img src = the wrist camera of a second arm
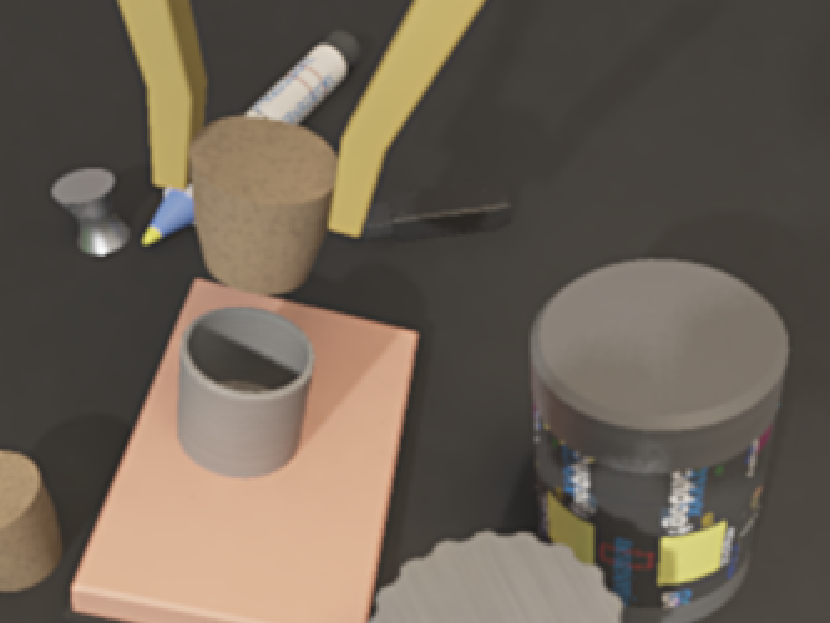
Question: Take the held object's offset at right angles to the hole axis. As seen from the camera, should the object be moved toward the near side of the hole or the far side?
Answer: far
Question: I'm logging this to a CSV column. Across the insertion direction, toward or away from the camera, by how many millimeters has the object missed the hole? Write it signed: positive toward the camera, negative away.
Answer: 2.3
